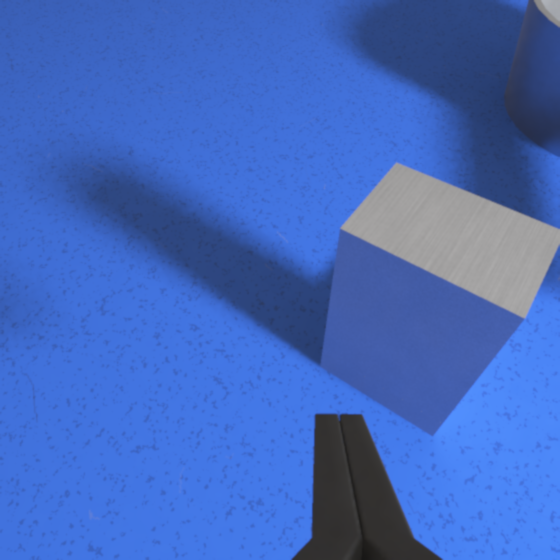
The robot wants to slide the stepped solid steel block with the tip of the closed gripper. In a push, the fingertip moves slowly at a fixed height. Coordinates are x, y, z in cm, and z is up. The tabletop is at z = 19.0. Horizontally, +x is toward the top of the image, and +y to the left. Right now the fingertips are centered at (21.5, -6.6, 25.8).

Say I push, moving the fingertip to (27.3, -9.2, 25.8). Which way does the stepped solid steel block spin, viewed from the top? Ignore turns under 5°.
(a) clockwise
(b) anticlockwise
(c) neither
a

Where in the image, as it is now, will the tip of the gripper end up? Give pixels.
(419, 217)

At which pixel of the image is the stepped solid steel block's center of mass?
(421, 308)

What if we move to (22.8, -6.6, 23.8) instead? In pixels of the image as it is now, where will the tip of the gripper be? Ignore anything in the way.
(325, 409)

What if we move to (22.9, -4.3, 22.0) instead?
(236, 432)
